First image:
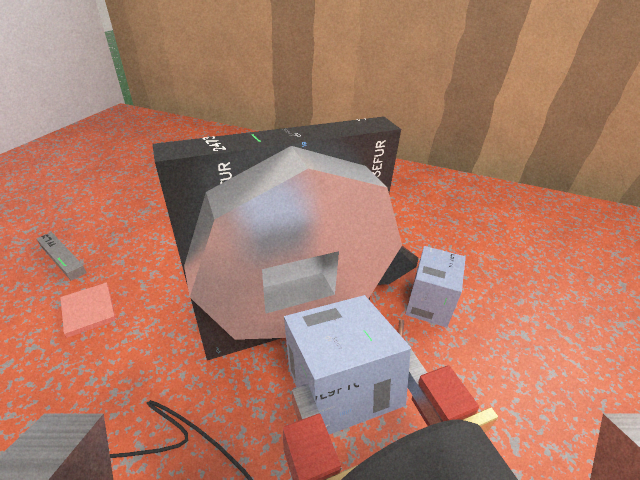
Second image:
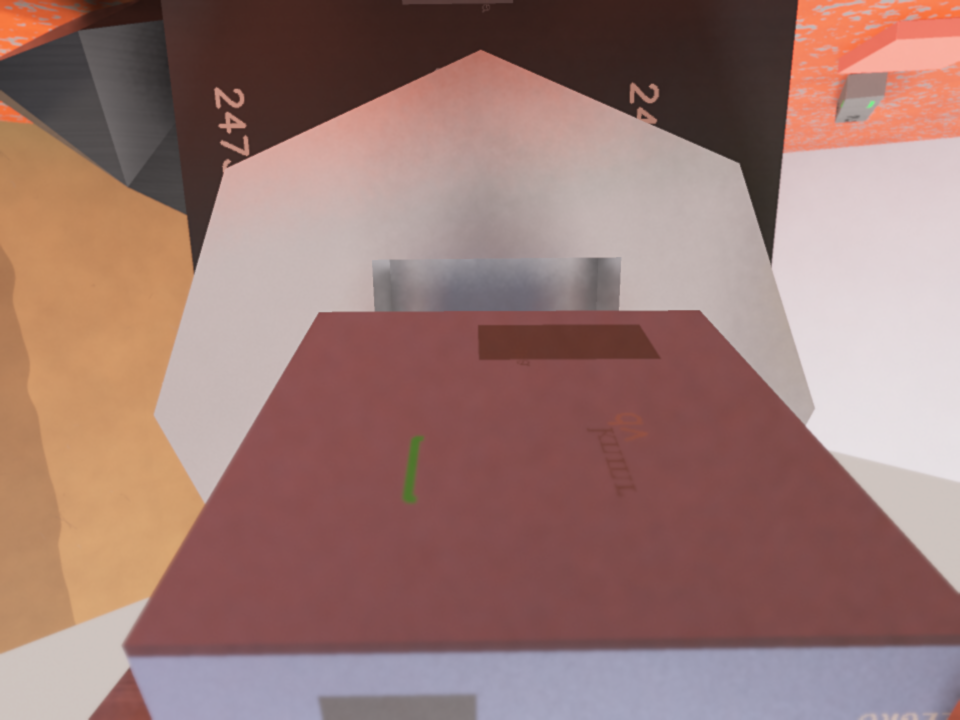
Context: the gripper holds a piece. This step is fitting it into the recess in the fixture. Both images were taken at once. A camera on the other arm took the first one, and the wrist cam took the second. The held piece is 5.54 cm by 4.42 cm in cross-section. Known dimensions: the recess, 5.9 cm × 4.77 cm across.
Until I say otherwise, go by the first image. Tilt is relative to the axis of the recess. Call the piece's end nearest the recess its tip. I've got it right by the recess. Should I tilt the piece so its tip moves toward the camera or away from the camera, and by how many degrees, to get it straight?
Tip toward the camera, 14°
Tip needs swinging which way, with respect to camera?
Toward the camera.
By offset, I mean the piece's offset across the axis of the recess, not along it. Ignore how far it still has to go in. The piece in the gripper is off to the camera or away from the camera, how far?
To the camera, 1.8 mm.
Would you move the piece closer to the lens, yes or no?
No
